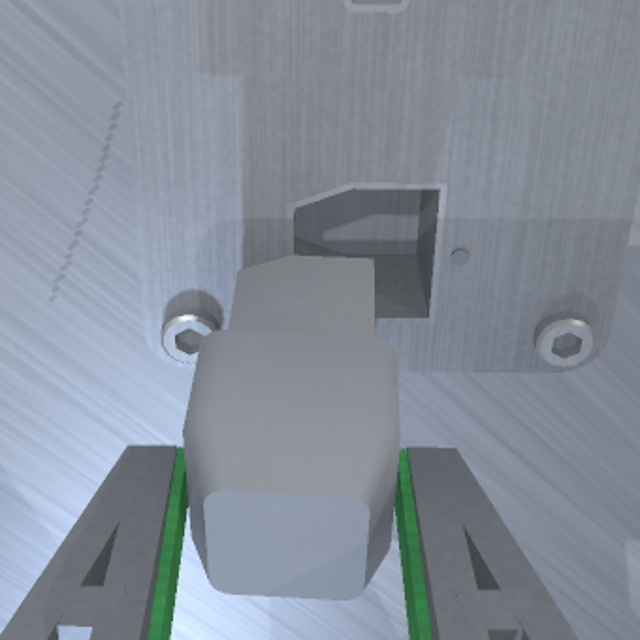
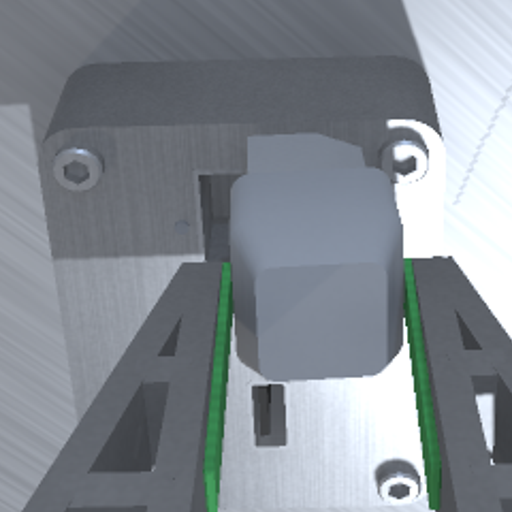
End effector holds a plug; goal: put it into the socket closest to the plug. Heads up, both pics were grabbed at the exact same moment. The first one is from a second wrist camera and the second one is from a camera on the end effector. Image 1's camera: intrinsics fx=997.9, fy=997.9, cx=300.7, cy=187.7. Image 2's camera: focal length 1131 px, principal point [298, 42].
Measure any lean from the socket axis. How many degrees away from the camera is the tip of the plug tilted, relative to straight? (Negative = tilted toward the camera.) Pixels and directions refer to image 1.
-5.9°
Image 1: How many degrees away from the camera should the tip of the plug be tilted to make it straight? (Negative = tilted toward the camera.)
5.9°
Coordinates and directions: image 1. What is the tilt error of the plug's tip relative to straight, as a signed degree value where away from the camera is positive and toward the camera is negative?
-5.9°
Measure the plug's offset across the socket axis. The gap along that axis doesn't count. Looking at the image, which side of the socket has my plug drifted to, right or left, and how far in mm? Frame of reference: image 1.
Left, 7 mm
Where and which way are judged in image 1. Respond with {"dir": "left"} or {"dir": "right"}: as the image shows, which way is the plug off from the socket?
{"dir": "left"}
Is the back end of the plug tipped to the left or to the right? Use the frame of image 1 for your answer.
left
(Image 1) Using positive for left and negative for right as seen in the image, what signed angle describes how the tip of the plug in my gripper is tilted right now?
-3.5°
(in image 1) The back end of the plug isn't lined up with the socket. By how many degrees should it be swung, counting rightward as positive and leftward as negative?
+3.5°
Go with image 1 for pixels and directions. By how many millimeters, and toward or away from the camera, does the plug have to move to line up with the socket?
6 mm toward the camera.
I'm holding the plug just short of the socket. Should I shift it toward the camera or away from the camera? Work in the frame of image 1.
I should shift it toward the camera.
